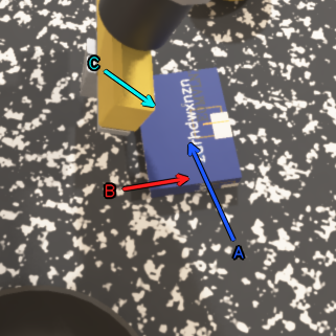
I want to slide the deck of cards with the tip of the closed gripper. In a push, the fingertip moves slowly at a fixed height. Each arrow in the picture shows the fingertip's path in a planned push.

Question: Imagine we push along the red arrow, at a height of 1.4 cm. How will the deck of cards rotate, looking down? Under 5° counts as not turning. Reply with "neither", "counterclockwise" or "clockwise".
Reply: counterclockwise
